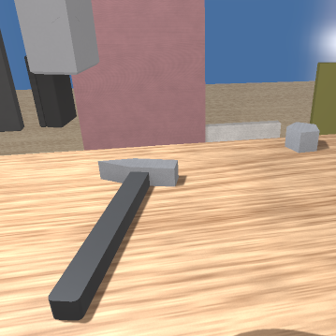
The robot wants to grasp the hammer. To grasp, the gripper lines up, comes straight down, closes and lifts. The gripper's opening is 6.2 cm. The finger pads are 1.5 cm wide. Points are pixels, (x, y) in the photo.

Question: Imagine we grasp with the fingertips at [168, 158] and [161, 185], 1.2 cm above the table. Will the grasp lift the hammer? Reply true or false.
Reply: true
